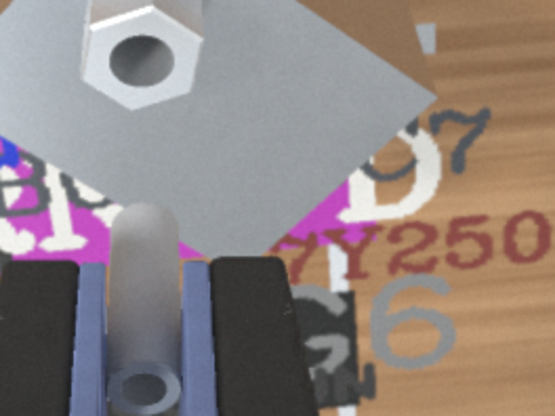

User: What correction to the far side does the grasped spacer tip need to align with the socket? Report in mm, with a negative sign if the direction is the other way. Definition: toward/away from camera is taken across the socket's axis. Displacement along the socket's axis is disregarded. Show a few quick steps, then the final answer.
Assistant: Leading end at [144, 228], socket at [141, 61]
Gap along the axis ≈ 23.2 mm
Pushed straight in, it lands at [145, 60]
Its miss has a component of 1.3 px to the near side
Scale that way ≈ 6.81 px/mm
Offset = 1.3 / 6.81 = 0.2 mm
So: 0.2
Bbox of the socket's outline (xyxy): [108, 35, 174, 87]
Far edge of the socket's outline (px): [141, 87]
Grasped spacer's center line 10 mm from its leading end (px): [144, 323]
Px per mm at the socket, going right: 8.5
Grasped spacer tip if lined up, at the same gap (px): [140, 229]
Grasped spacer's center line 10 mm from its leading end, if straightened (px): [144, 322]
